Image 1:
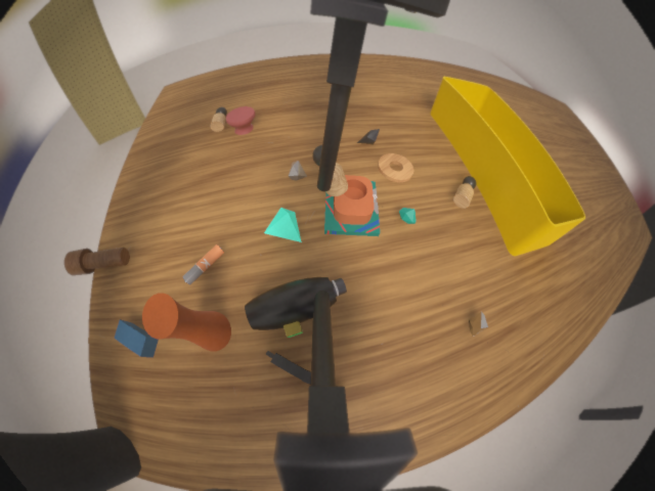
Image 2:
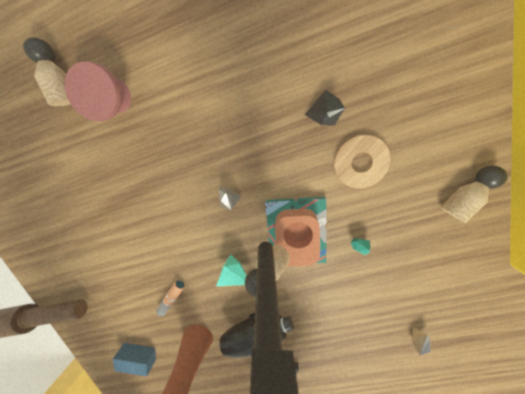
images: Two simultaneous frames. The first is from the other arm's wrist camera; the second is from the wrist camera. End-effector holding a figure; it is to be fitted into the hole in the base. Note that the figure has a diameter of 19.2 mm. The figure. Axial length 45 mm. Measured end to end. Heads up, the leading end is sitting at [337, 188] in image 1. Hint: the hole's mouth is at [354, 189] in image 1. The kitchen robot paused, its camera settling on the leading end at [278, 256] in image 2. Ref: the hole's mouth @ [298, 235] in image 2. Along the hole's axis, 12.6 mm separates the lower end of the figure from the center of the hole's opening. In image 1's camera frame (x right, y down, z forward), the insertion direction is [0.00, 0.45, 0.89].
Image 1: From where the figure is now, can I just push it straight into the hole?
Not yet. Tilt the figure's rear end 19.5° right and 2.0° to the near side, pivoting on its leading end. Move the figure 15 mm right and 12 mm to the far side. Then slide it straight in.
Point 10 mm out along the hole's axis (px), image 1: [355, 182]
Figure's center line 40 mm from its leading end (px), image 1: [322, 152]
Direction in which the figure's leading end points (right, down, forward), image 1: [0.32, 0.51, 0.80]
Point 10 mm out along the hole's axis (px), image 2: [299, 241]
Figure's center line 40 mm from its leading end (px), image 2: [255, 285]
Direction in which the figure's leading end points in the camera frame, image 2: [0.41, -0.24, 0.88]
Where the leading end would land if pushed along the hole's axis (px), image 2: [278, 247]
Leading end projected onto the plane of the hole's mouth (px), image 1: [336, 197]
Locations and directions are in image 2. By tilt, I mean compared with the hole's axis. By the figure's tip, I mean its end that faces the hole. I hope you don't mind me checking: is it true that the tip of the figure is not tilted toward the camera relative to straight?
Yes
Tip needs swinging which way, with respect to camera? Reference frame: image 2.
Toward the camera.
